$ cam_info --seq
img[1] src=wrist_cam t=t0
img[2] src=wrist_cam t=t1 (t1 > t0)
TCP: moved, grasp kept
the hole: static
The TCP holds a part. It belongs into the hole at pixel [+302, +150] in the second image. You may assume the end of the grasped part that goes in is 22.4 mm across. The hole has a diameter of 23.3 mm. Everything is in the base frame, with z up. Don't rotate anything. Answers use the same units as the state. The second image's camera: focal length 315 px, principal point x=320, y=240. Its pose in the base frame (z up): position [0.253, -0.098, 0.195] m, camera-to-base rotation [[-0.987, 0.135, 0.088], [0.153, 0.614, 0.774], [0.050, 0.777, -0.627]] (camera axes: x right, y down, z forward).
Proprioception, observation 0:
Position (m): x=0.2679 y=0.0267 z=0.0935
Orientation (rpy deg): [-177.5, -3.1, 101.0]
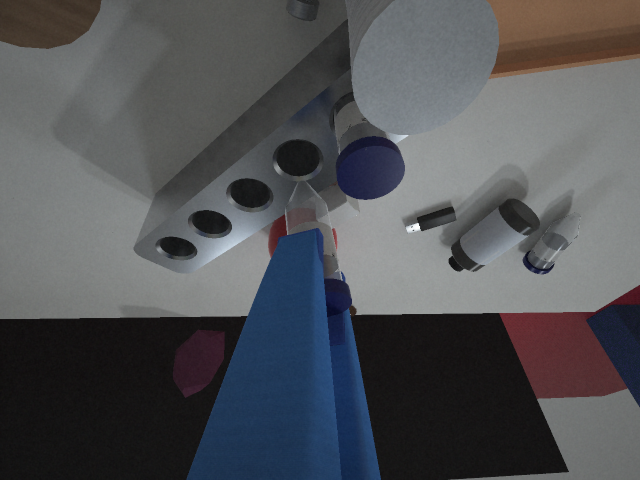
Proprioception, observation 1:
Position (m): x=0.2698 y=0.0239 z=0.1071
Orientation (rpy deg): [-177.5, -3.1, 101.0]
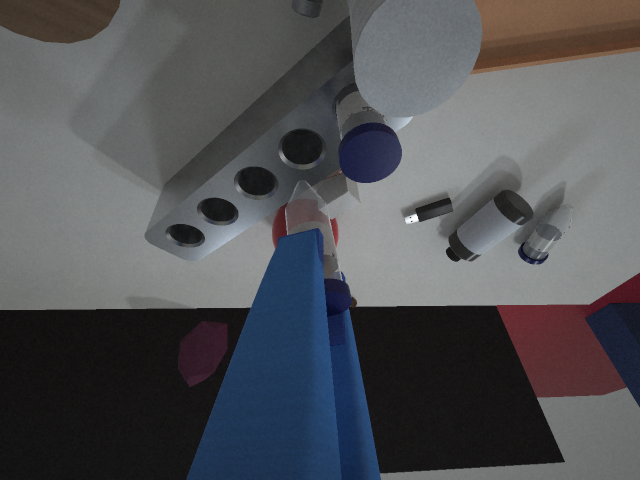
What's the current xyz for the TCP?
x=0.2698 y=0.0239 z=0.1071
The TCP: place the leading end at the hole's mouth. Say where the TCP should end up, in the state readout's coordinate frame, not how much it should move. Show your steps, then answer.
Now at x=0.2698 y=0.0239 z=0.1071
Move by x=-0.0024 y=-0.0105 z=-0.0162
x: 0.2698 - 0.0024 = 0.2674
y: 0.0239 - 0.0105 = 0.0134
z: 0.1071 - 0.0162 = 0.0909
Final answer: x=0.2674 y=0.0134 z=0.0909
